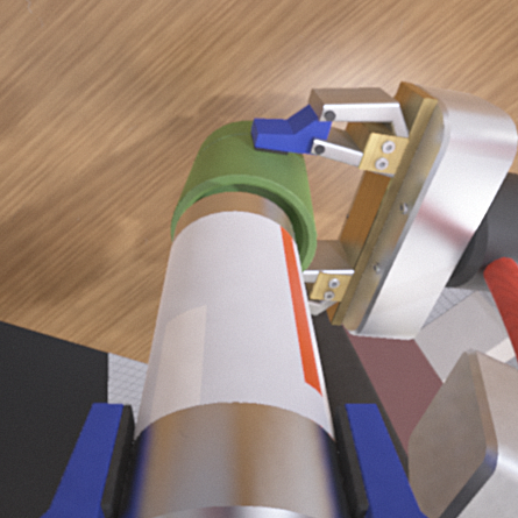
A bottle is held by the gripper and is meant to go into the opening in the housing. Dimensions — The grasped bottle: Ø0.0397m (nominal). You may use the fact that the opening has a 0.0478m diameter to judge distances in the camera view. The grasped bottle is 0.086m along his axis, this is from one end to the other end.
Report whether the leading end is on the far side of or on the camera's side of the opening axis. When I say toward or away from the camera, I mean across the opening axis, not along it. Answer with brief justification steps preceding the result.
Leading end at (234, 235), opening at (242, 239)
Gap along the axis ≈ 16.4 mm
Pushed straight in, it lands at (238, 206)
Its miss has a component of 31.9 px towards the camera
Scale that way ≈ 2.12 px/mm
Offset = 31.9 / 2.12 = 15.0 mm
So: camera's side

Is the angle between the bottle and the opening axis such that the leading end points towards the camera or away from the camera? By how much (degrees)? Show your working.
Leading end at (234, 235)
50 mm back along its center line: (234, 407)
If it were straight, that would be at (210, 396)
The difference has a component of 9.1 px away from the camera
At about 3.02 px/mm, that's 9.1 / 3.02 = 3.0 mm
Its back end leans asin(3.0 / 50) = 3° that way, so its leading end points towards the camera
So: 3° towards

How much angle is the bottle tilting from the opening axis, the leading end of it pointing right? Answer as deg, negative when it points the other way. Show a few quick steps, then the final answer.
Leading end at (234, 235)
50 mm back along its center line: (234, 407)
If it were straight, that would be at (210, 396)
The difference has a component of 24.8 px right
At about 4.7 px/mm, that's 24.8 / 4.7 = 5.3 mm
Its back end leans asin(5.3 / 50) = 6° that way, so its leading end points left
So: -6
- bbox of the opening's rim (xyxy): [182, 187, 303, 285]
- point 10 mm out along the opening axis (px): (240, 257)
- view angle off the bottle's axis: 44°
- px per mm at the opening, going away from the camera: 2.0
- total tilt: 7°
